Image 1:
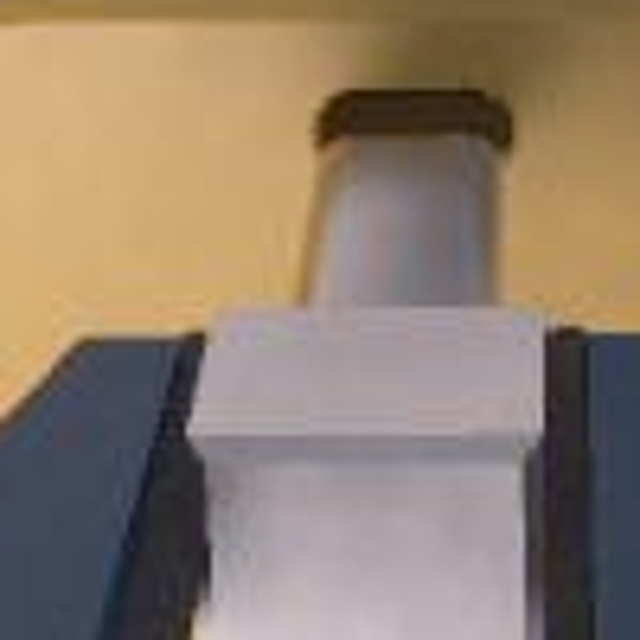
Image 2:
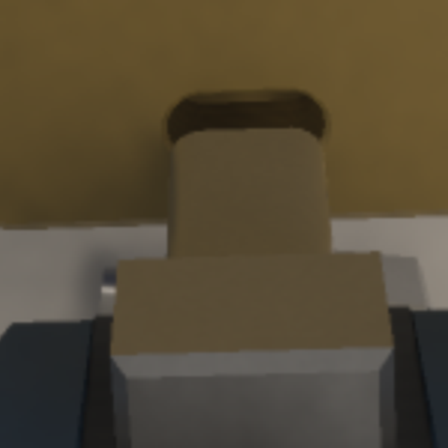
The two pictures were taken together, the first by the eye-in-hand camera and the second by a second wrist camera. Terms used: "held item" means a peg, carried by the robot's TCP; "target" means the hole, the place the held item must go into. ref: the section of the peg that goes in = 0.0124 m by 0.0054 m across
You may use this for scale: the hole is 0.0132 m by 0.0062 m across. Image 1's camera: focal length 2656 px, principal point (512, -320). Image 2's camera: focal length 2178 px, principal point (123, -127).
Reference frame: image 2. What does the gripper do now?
It's lined up and straight, so push it straight in.
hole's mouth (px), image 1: (414, 133)
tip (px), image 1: (410, 173)
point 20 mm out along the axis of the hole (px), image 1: (399, 292)
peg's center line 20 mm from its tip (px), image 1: (394, 343)
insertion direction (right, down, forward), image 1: [0.01, -0.31, 0.95]
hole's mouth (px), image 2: (246, 128)
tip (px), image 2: (246, 159)
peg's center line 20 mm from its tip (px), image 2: (251, 288)
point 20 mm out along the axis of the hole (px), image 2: (249, 250)
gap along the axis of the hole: 5.5 mm
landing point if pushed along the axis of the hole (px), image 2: (246, 128)
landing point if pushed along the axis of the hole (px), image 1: (414, 133)
